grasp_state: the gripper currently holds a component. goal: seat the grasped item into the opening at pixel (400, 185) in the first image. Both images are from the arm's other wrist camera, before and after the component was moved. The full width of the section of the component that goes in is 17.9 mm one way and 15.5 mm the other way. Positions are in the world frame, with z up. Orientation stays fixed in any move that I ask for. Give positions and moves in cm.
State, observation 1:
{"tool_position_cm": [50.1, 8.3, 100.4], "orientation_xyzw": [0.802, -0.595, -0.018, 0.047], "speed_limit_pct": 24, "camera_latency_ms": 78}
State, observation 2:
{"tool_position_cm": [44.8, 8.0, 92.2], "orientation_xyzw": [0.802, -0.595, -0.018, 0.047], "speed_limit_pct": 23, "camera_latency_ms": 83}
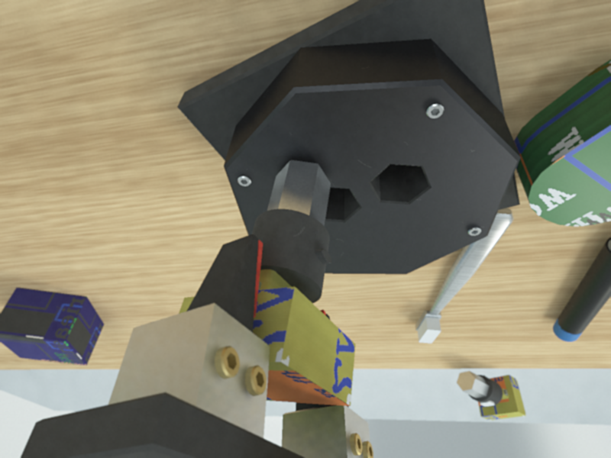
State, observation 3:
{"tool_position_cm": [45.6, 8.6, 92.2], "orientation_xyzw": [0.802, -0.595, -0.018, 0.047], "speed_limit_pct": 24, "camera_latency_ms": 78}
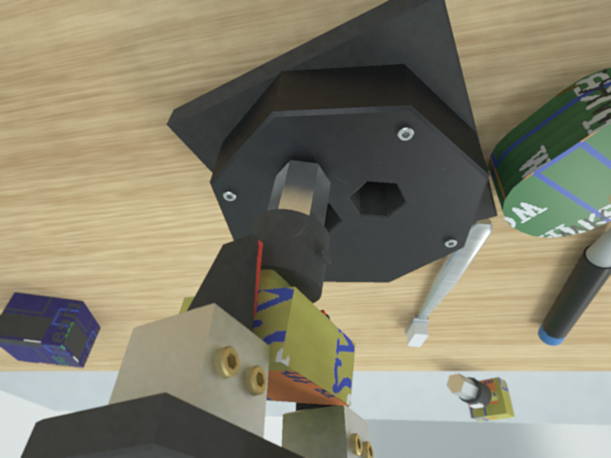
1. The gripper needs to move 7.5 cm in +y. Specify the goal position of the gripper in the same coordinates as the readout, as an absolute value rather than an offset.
[45.6, 16.1, 92.2]
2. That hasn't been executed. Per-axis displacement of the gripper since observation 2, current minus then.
[0.8, 0.6, 0.0]
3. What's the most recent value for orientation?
[0.802, -0.595, -0.018, 0.047]
